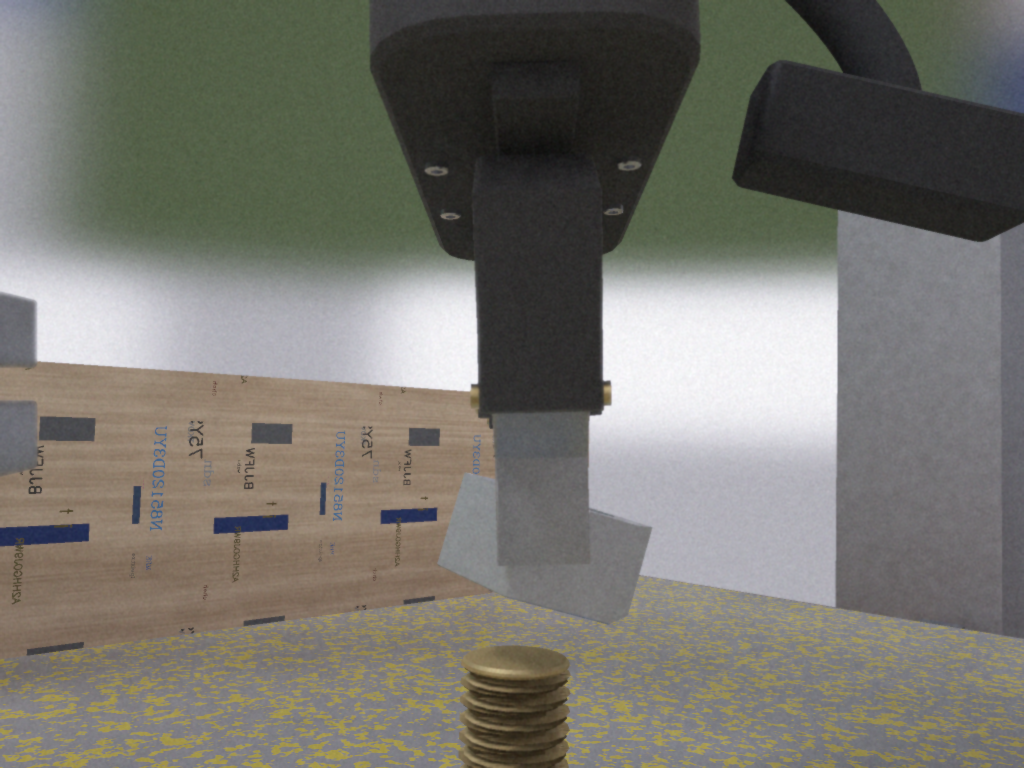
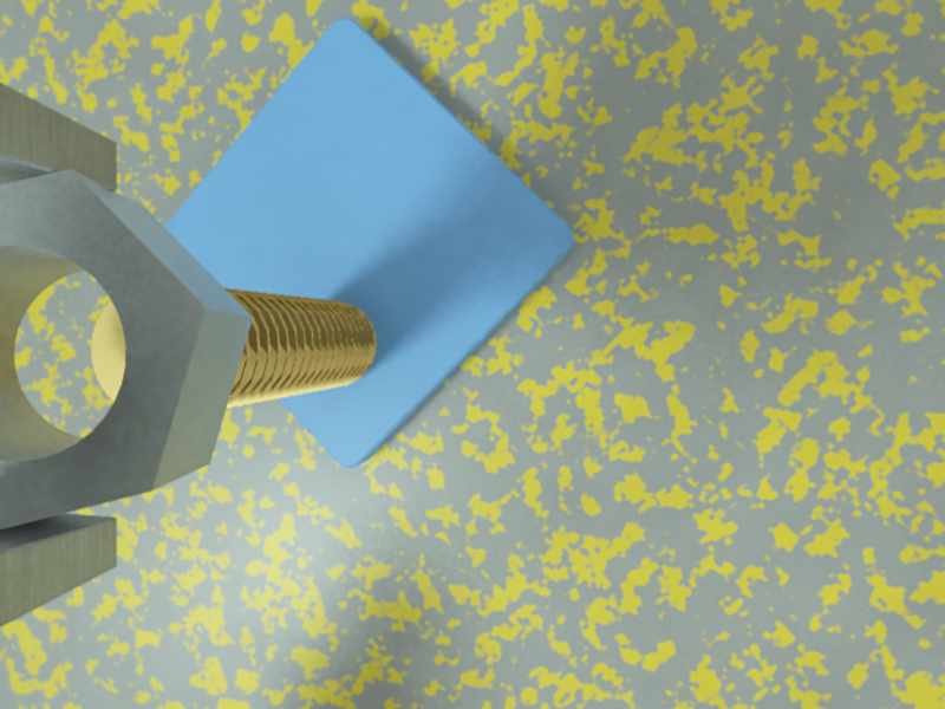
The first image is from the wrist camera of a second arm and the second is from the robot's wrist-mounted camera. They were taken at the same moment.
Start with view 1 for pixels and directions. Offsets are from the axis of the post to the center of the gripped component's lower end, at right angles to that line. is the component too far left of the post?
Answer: no
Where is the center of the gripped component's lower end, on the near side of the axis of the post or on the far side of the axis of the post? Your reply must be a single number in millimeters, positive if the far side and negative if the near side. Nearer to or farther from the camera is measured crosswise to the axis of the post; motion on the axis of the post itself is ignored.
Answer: -0.1
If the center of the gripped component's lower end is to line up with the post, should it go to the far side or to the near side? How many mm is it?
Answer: 0.1 mm to the far side
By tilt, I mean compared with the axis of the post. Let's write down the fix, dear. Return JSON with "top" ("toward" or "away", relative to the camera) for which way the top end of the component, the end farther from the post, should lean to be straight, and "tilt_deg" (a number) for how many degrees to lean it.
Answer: {"top": "toward", "tilt_deg": 2}
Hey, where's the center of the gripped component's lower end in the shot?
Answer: (534, 591)
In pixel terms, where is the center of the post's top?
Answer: (516, 657)
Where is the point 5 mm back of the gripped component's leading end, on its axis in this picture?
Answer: (540, 569)
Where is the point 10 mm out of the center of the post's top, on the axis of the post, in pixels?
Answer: (517, 610)
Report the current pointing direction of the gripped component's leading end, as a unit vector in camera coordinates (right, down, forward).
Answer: [-0.28, 0.95, -0.08]
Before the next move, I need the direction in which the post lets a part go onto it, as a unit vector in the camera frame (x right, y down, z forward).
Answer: [-0.03, 1.00, -0.06]
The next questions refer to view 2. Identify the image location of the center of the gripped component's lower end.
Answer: (102, 354)
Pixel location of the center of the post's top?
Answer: (147, 350)
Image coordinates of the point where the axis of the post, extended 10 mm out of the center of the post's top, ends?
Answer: (102, 352)
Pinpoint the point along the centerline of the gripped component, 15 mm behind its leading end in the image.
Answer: (42, 353)
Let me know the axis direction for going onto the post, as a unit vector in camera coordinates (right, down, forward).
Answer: [0.21, -0.03, 0.98]
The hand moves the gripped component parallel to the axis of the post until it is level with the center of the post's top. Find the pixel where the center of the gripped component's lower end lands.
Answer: (166, 351)
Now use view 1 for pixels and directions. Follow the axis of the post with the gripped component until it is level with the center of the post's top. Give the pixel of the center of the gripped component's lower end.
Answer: (532, 657)
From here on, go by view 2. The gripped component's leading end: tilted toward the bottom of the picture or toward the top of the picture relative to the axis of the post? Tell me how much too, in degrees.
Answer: 1 deg down
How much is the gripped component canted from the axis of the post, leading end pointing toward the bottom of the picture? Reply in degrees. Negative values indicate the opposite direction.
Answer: 1
